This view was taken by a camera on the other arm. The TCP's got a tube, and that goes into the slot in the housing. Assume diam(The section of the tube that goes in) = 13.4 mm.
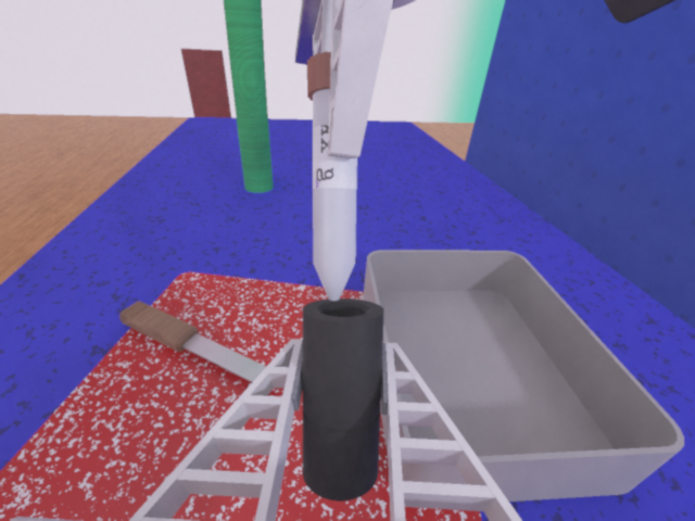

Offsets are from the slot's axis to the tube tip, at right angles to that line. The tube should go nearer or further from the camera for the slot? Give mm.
Nearer, 3.8 mm.
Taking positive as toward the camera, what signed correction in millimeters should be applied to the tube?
+3.8 mm
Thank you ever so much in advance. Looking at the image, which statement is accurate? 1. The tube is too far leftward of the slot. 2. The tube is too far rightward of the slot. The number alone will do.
1
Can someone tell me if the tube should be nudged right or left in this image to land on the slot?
It should be nudged right.
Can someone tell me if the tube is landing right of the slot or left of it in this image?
It's landing left of it.
